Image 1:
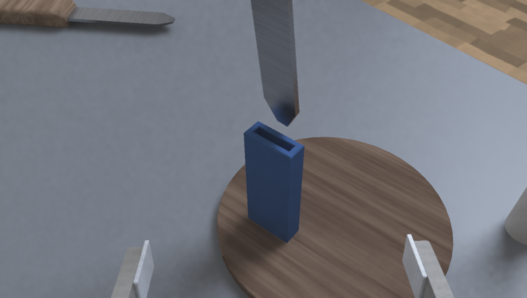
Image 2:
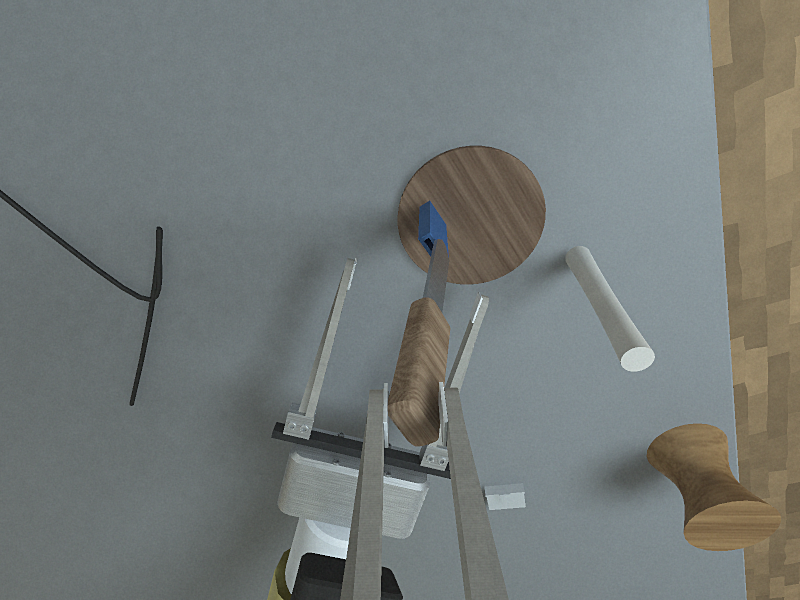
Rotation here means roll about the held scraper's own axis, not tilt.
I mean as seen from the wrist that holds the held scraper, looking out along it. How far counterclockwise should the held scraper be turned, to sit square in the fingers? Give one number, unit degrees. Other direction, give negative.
-28.6
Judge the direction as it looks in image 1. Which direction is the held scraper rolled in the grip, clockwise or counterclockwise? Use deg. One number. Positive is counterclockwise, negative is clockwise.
+28.6
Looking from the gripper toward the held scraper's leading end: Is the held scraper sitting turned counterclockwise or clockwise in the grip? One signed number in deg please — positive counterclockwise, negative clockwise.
+28.6
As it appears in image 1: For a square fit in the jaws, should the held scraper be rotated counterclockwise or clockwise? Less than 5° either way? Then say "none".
Clockwise
